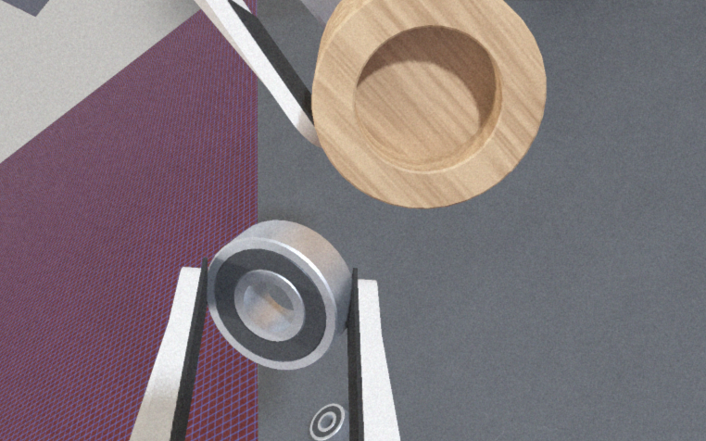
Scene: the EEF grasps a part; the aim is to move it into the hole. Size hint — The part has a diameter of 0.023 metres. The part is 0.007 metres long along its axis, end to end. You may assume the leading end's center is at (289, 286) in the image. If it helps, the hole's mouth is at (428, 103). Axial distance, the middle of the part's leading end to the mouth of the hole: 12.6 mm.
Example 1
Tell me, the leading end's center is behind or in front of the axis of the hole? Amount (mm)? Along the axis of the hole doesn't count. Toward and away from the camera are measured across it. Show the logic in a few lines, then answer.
Leading end at (289, 286), hole at (428, 103)
Gap along the axis ≈ 12.6 mm
Pushed straight in, it lands at (294, 251)
Its miss has a component of 145.2 px away from the viewer
Scale that way ≈ 5.54 px/mm
Offset = 145.2 / 5.54 = 26.2 mm
Final answer: Behind, 26.2 mm
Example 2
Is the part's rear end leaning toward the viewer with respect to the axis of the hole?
Yes
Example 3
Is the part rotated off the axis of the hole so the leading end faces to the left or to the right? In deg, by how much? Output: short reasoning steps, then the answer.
Leading end at (289, 286)
10 mm back along its center line: (260, 314)
If it were straight, that would be at (284, 319)
The difference has a component of 24.2 px to the left
At about 6.57 px/mm, that's 24.2 / 6.57 = 3.7 mm
Its rear end leans asin(3.7 / 10) = 22° that way, so its leading end points to the right
Final answer: Right, 22°
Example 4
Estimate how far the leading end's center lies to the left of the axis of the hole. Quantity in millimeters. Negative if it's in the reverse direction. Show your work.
Leading end at (289, 286), hole at (428, 103)
Gap along the axis ≈ 12.6 mm
Pushed straight in, it lands at (294, 251)
Its miss has a component of 135.2 px to the left
Scale that way ≈ 5.94 px/mm
Offset = 135.2 / 5.94 = 22.8 mm
Final answer: 22.8
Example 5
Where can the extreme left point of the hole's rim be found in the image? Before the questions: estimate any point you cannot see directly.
(354, 104)
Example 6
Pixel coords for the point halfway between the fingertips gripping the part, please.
(279, 283)
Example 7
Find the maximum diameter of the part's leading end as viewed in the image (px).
141 px
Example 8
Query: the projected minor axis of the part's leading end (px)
112 px
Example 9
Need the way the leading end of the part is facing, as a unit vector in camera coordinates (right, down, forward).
[0.40, -0.40, 0.82]
